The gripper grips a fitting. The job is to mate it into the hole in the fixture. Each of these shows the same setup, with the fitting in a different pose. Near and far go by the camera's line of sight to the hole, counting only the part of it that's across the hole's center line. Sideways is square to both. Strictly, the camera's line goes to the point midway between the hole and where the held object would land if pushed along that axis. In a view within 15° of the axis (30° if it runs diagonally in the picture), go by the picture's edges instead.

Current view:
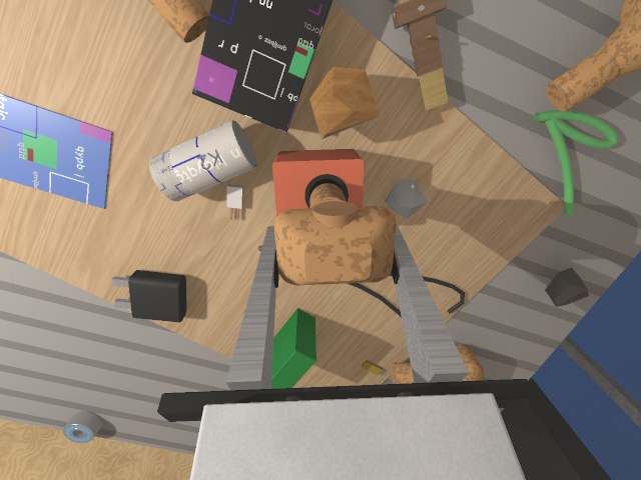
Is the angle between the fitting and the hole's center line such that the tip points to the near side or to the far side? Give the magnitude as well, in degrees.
0 deg
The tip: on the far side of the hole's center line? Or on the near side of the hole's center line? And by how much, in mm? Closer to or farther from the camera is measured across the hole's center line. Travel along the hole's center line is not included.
0 mm
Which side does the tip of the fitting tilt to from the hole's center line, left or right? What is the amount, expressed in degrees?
0 deg
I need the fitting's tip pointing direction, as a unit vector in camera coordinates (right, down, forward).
[-0.03, -0.42, 0.91]

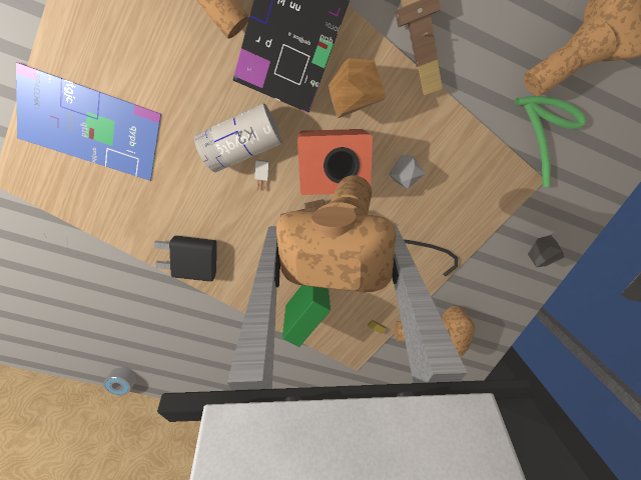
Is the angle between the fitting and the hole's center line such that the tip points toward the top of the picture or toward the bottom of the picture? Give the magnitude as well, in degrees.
Up, 7 deg
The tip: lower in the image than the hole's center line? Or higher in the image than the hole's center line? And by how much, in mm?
Lower, 3 mm
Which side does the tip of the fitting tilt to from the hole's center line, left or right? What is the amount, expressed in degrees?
Right, 14 deg
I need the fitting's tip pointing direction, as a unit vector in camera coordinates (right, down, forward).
[0.22, -0.52, 0.83]

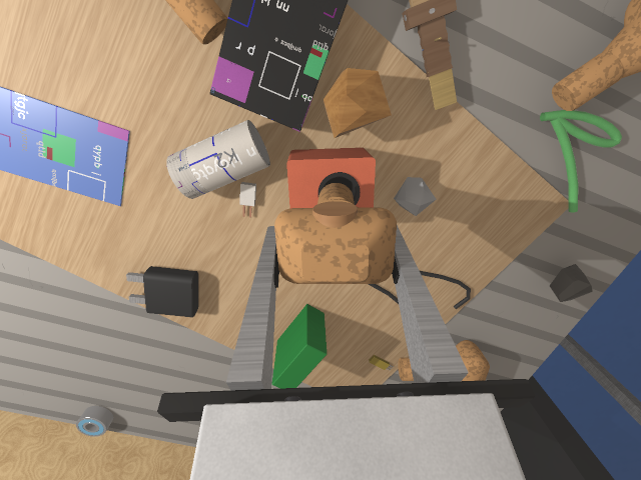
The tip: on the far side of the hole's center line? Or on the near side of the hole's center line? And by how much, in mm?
Near side, 1 mm
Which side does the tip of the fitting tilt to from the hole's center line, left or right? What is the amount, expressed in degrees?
Right, 5 deg
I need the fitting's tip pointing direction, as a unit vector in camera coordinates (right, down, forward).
[0.05, -0.42, 0.91]

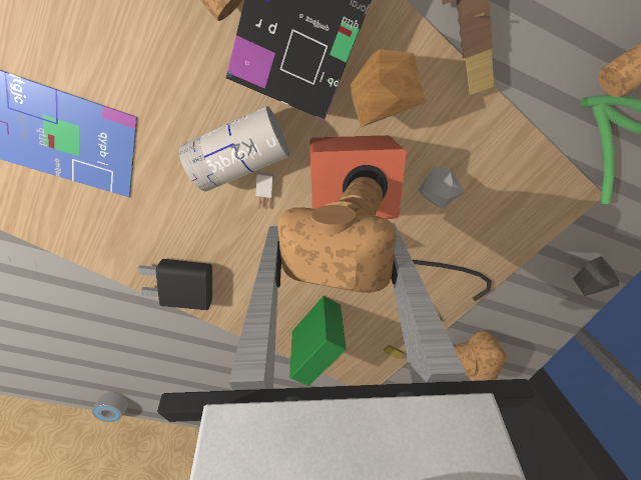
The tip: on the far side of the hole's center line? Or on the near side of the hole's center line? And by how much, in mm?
Far side, 1 mm
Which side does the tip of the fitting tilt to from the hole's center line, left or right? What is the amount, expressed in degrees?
Right, 19 deg
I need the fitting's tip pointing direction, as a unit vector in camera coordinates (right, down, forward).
[0.32, -0.49, 0.81]

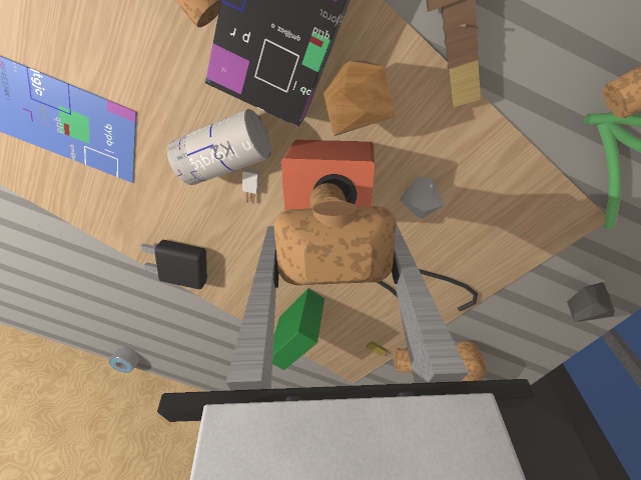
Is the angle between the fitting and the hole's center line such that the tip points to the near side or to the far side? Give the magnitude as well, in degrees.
Far side, 10 deg
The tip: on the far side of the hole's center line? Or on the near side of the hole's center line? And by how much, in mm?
Far side, 1 mm
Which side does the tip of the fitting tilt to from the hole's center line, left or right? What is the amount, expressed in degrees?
Left, 7 deg
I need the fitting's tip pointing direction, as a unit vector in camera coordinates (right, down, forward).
[-0.03, -0.42, 0.91]

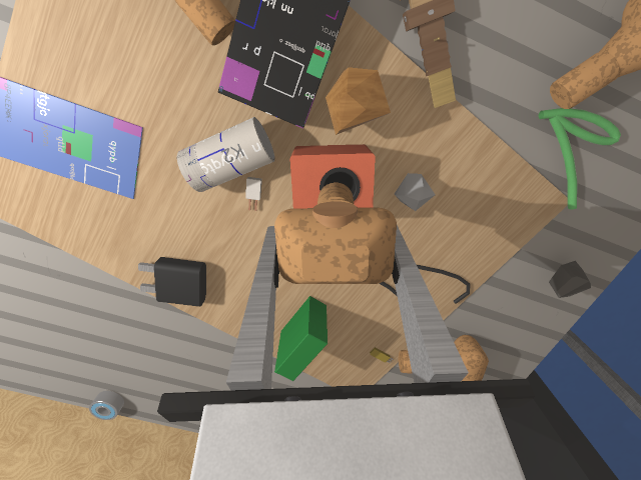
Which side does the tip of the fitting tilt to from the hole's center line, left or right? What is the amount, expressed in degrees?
Right, 3 deg
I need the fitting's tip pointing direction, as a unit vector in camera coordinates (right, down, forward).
[0.05, -0.43, 0.90]

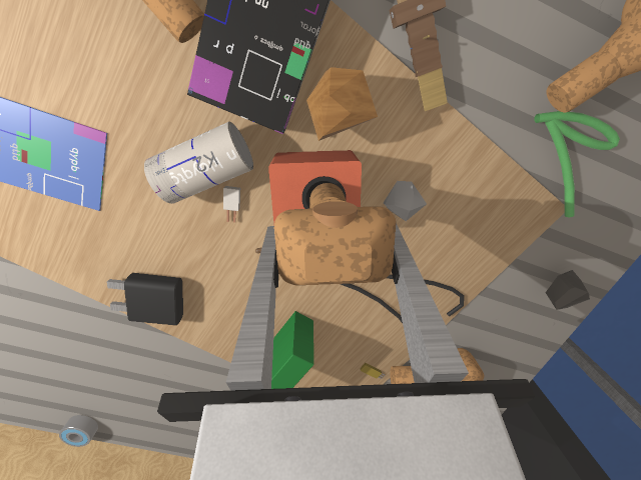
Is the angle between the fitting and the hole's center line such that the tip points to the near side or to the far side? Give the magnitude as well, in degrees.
0 deg
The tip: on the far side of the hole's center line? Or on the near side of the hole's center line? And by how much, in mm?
0 mm
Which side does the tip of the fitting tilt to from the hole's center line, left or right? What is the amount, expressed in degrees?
0 deg
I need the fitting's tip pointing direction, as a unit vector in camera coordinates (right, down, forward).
[-0.03, -0.42, 0.91]

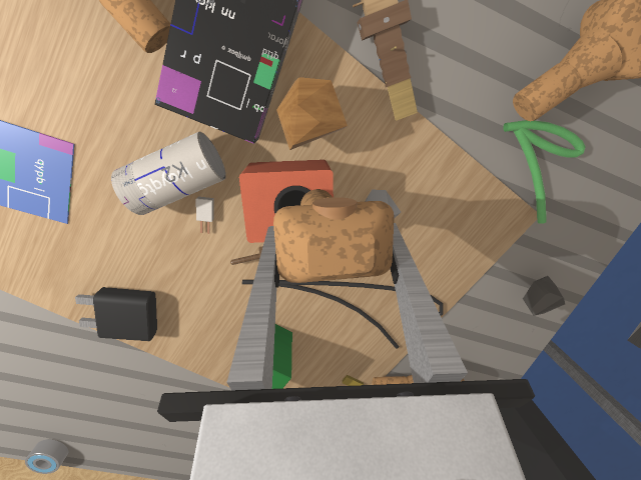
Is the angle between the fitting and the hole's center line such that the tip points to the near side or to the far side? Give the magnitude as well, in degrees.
Far side, 3 deg
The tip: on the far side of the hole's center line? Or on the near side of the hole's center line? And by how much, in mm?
0 mm
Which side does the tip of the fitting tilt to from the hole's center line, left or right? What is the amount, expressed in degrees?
Left, 3 deg
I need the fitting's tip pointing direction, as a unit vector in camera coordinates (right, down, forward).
[-0.12, -0.33, 0.93]
